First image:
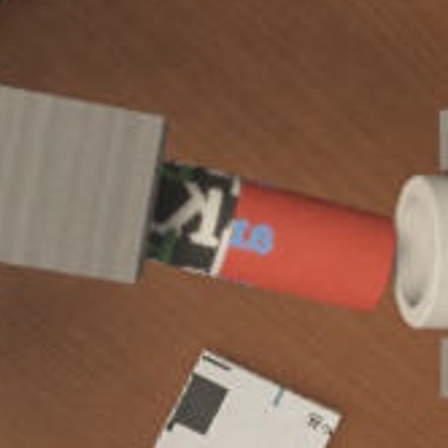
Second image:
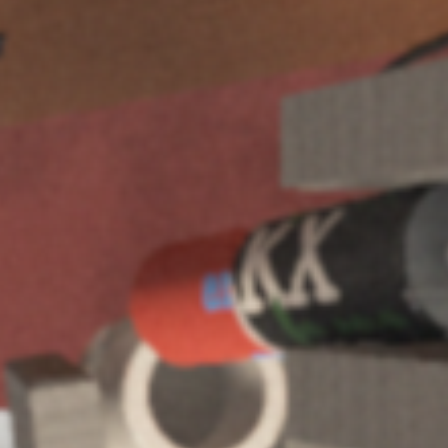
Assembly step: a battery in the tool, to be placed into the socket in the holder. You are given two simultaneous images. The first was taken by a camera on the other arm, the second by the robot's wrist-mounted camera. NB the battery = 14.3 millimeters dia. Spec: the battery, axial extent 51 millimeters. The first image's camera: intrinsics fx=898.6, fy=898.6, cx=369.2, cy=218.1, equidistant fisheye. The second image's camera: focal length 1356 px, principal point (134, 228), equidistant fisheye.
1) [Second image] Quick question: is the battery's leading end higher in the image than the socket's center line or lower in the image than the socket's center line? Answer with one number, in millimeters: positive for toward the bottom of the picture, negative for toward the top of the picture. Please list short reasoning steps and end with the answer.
Tip at (182, 303), socket at (207, 393)
Gap along the axis ≈ 1.5 mm
Pushed straight in, it lands at (179, 304)
Its miss has a component of 92.9 px toward the top of the picture
Scale that way ≈ 8.44 px/mm
Offset = 92.9 / 8.44 = 11.0 mm
So: -11.0
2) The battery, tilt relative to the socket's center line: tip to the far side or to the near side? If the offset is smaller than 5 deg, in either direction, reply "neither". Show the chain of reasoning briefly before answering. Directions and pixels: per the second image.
Tip at (182, 303)
30 mm back along its center line: (330, 279)
If it were straight, that would be at (269, 279)
The difference has a component of 63.5 px to the far side
At about 9.55 px/mm, that's 63.5 / 9.55 = 6.6 mm
Its rear end leans asin(6.6 / 30) = 13° that way, so its tip points to the near side
So: Near side
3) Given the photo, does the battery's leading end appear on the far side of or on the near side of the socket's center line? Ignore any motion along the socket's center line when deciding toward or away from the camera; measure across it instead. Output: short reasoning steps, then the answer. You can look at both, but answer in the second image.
The second image: tip at (182, 303), socket at (207, 393)
The first image: tip at (379, 264), socket at (412, 251)
Let g be the gap along the axis, d the offset away from the second image's camera, and s the offset downward in the second image
s ≈ -11.0 mm
In the second image it looks -2.4 mm out along the axis: 0.29 g + 0.95 d + 0.11 s = -2.4
In the first image it looks 4.7 mm out along the axis: 0.96 g + 0.01 d - 0.29 s = 4.7
Solving: g = 1.6 mm, d = -1.7 mm
So: Near side
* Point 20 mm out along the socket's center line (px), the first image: (262, 249)
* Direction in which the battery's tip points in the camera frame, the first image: [0.94, 0.24, 0.26]
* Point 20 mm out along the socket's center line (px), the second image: (263, 391)
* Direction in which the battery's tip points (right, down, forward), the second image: [-0.45, 0.13, 0.88]
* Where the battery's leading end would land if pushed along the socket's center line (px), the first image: (390, 264)
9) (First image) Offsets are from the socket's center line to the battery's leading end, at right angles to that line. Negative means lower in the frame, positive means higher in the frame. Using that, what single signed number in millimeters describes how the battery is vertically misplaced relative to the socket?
-1.9 mm
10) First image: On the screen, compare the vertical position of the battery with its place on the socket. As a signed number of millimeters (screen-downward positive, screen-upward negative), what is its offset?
+1.9 mm
